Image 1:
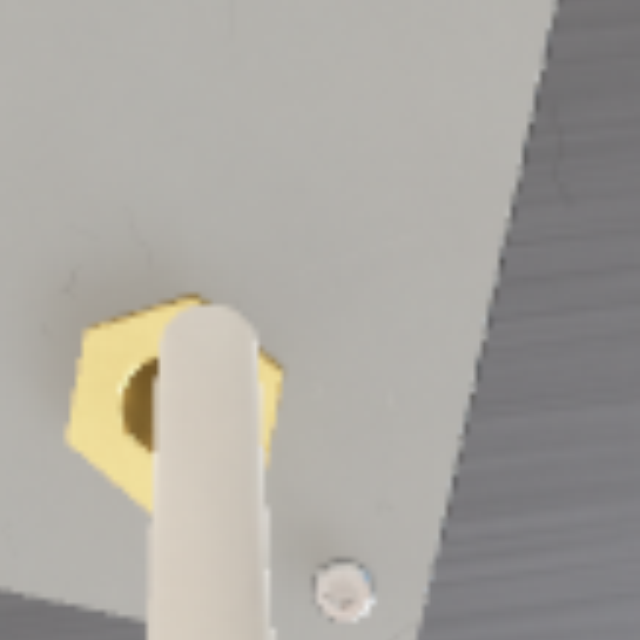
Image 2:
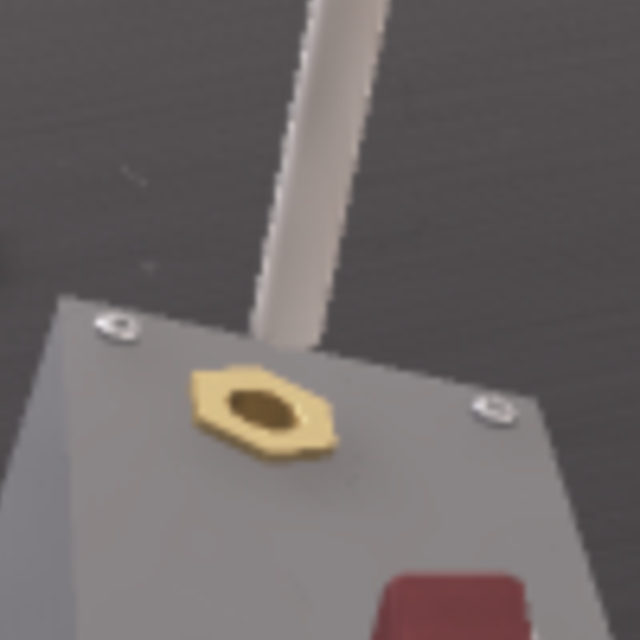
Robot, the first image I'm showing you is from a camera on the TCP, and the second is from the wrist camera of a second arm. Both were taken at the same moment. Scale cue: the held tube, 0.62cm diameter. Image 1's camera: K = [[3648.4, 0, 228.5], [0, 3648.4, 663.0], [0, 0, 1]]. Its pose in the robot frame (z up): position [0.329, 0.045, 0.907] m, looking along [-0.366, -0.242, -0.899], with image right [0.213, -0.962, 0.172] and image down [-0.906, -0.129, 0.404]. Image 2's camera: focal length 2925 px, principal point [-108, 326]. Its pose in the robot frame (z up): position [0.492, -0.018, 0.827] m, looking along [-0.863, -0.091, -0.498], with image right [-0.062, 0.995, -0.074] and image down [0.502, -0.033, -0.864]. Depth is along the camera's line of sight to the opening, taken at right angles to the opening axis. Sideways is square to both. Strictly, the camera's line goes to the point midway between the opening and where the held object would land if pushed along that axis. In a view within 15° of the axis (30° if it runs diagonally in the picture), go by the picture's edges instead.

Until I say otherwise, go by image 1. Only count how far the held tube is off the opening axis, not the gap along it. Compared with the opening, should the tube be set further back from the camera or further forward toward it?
Further back
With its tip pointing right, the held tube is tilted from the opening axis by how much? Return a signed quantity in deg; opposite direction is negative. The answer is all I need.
-7
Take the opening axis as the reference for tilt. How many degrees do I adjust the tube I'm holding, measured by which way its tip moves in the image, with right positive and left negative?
7°
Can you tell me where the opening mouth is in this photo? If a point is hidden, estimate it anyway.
[173, 407]
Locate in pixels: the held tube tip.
[208, 352]
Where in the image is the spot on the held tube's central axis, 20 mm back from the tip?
[208, 452]
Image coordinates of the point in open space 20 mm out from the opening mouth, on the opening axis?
[126, 502]
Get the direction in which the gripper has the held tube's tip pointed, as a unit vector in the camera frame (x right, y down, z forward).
[-0.01, -0.37, 0.93]
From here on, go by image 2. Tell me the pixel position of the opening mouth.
[264, 408]
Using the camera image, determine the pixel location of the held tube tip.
[285, 331]
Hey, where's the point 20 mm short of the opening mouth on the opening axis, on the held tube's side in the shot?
[328, 227]
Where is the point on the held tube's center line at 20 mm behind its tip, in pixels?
[324, 133]
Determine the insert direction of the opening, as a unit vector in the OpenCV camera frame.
[-0.23, 0.84, 0.49]
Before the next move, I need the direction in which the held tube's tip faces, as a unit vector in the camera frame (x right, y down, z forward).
[-0.10, 0.85, 0.51]
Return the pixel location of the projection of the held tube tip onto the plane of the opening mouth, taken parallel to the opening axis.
[243, 450]
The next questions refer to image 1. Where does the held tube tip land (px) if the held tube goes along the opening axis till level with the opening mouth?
[234, 297]
